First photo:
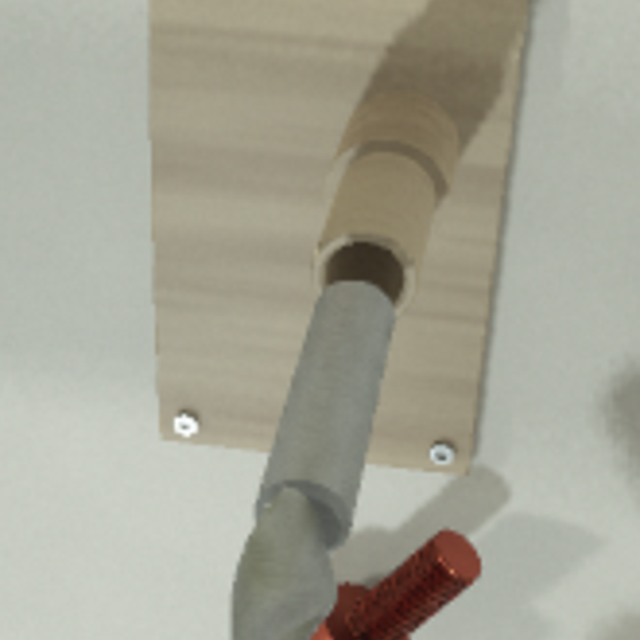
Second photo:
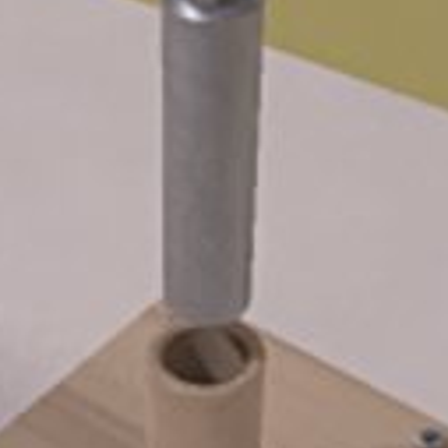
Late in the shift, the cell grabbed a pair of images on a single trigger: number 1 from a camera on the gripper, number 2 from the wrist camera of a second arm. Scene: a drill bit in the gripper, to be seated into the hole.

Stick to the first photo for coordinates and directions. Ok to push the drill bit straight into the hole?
Yes. It's lined up and straight, so slide it straight in.
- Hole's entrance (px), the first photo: [363, 280]
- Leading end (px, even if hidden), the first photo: [355, 311]
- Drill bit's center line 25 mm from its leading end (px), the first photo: [325, 426]
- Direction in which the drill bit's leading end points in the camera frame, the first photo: [0.00, -0.60, 0.80]
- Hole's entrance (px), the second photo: [206, 351]
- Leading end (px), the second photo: [206, 302]
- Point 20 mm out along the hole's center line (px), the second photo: [208, 222]
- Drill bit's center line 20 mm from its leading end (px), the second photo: [209, 166]
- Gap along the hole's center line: 0.0079 m
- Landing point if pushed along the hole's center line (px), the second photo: [205, 351]
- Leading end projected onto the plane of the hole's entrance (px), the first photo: [364, 280]
